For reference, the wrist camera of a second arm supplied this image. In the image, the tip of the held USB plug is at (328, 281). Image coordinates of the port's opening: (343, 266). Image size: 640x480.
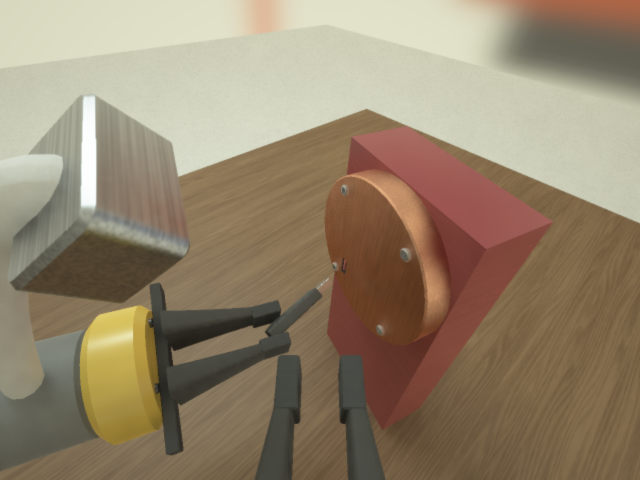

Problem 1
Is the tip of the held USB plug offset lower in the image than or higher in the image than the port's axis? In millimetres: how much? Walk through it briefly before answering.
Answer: Tip at (328, 281), port at (343, 266)
Gap along the axis ≈ 11.1 mm
Pushed straight in, it lands at (342, 276)
Its miss has a component of 9.2 px down in the image
Scale that way ≈ 1.5 px/mm
Offset = 9.2 / 1.5 = 6.1 mm
Final answer: lower, 6.1 mm
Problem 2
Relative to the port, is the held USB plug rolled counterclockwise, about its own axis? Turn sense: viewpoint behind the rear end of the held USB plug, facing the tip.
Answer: no
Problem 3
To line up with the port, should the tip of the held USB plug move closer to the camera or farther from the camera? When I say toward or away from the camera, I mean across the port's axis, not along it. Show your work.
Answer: Tip at (328, 281), port at (343, 266)
Gap along the axis ≈ 11.1 mm
Pushed straight in, it lands at (342, 276)
Its miss has a component of 4.8 px farther from the camera
Scale that way ≈ 0.59 px/mm
Offset = 4.8 / 0.59 = 8.1 mm
Final answer: closer
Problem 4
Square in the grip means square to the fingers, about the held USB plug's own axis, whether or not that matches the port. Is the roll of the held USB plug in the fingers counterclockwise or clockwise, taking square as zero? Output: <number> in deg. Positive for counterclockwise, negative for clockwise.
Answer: -22
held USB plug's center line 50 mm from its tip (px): (271, 333)
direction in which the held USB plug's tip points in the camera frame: [0.70, -0.58, 0.42]
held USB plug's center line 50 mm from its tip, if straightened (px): (256, 308)
